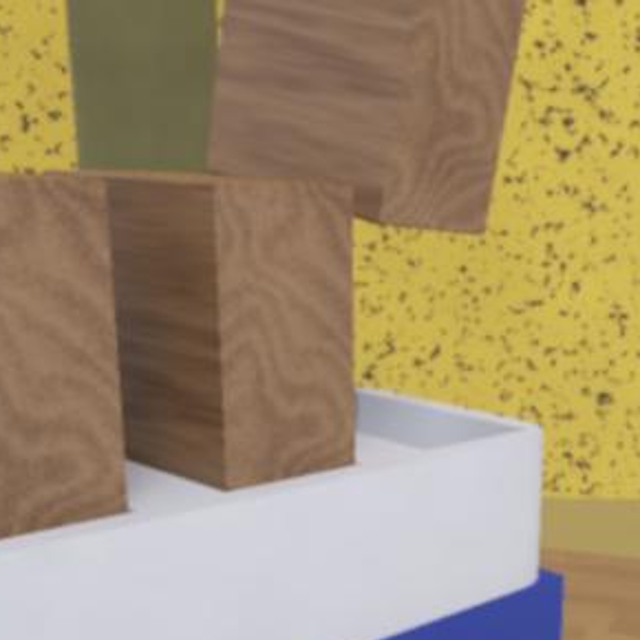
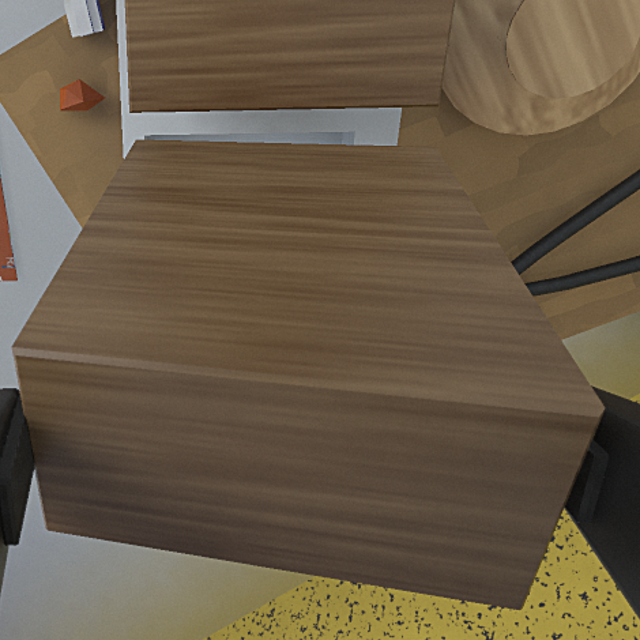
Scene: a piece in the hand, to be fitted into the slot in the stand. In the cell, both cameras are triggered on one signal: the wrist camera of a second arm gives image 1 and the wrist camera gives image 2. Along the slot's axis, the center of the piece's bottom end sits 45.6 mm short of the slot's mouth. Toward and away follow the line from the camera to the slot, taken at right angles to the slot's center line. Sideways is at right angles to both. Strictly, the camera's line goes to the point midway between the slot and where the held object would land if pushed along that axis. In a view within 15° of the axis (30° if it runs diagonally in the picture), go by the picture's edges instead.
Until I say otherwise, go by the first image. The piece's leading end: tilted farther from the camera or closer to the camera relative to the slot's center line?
Farther
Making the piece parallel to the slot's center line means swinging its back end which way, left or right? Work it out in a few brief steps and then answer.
Leading end at (343, 203)
30 mm back along its center line: (365, 46)
If it were straight, that would be at (341, 43)
The difference has a component of 24.5 px right
At about 5.25 px/mm, that's 24.5 / 5.25 = 4.7 mm
Its back end leans asin(4.7 / 30) = 9° that way, so its leading end points left
Answer: Left
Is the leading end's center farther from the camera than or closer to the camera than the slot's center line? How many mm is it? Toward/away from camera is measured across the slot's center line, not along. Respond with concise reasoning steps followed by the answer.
The first image: leading end at (343, 203), slot at (388, 418)
The second image: leading end at (274, 211), slot at (246, 187)
Let g be the gap along the axis, d the offset away from the first image's camera, and s the offset to the right in the first image
s ≈ -9.2 mm
In the first image it looks 43.0 mm out along the axis: 0.98 g + 0.21 d = 43.0
In the second image it looks 5.9 mm out along the axis: 0.36 g + 0.79 d + 0.49 s = 5.9
Solving: g = 45.5 mm, d = -7.6 mm
Answer: Closer, 7.6 mm
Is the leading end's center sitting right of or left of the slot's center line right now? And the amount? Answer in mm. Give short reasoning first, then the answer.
Leading end at (343, 203), slot at (388, 418)
Gap along the axis ≈ 45.6 mm
Pushed straight in, it lands at (346, 425)
Its miss has a component of 42.9 px left
Scale that way ≈ 4.68 px/mm
Offset = 42.9 / 4.68 = 9.2 mm
Answer: Left, 9.2 mm
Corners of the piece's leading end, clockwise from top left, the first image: (209, 172), (314, 185), (480, 235), (378, 225)
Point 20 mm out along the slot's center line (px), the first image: (388, 326)
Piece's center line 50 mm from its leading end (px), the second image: (272, 401)
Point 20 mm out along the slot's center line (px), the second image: (254, 216)
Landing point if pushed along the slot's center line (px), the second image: (249, 145)
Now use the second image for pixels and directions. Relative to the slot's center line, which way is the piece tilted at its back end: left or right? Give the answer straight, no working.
Left
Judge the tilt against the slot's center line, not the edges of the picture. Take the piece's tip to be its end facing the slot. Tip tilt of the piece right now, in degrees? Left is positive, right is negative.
-9°
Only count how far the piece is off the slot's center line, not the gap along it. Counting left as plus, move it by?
4.3 mm
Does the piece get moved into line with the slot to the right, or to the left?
left
